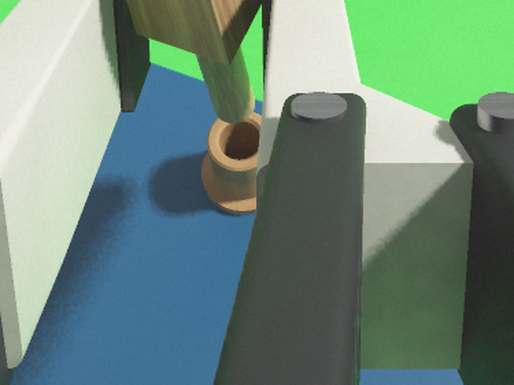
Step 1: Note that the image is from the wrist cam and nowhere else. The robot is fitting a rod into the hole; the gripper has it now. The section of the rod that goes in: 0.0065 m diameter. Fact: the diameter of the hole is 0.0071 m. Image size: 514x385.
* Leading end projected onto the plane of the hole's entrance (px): (239, 138)
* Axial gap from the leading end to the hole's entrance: 1.18 cm
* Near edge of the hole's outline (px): (242, 158)
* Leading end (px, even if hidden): (235, 106)
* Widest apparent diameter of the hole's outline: 43 px
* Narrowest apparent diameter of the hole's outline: 39 px
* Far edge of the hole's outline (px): (237, 119)
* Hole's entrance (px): (239, 138)
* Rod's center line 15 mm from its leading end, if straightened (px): (228, 59)
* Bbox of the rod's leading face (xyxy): [219, 92, 251, 121]
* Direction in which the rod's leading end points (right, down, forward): [0.07, 0.57, 0.82]
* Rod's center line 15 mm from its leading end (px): (221, 59)
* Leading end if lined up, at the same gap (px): (235, 106)
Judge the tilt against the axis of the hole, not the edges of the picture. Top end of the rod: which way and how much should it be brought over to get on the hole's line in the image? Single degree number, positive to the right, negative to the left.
4°
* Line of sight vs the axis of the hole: 25°
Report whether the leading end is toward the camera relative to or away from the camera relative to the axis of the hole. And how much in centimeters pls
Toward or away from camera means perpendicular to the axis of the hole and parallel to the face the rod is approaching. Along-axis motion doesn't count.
0.00 cm
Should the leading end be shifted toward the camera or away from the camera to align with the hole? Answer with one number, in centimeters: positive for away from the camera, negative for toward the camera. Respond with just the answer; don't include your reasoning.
0.00
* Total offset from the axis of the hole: 0.01 cm
